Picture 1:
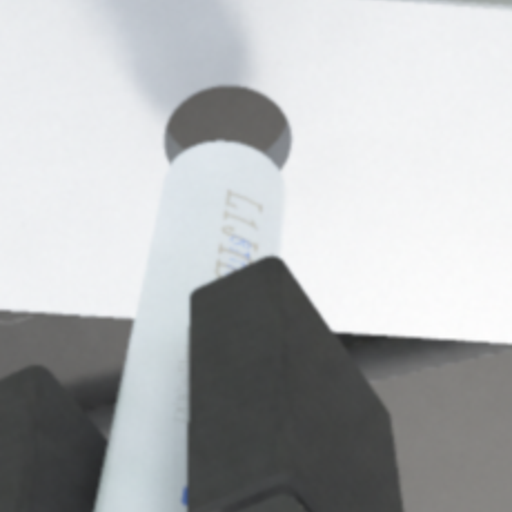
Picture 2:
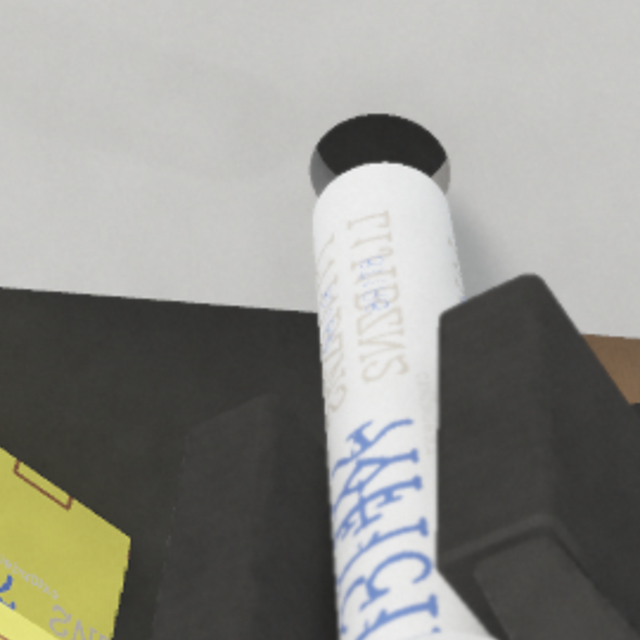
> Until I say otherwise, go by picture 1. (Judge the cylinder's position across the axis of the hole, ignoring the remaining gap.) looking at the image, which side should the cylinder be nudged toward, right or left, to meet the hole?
right
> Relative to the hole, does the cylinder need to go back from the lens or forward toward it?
Forward toward the lens, 0.8 mm.
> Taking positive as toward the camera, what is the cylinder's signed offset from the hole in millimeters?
-0.8 mm
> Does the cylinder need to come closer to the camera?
Yes.
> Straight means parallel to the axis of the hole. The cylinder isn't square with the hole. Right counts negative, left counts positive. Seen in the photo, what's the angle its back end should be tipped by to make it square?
-7°
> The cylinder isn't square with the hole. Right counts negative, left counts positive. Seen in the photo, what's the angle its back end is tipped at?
7°
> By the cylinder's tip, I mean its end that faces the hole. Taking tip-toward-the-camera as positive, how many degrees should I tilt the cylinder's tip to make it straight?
-2 degrees
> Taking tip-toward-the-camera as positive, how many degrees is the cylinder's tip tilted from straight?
2 degrees
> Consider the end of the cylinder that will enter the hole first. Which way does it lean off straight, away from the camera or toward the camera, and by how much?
Toward the camera, 2°
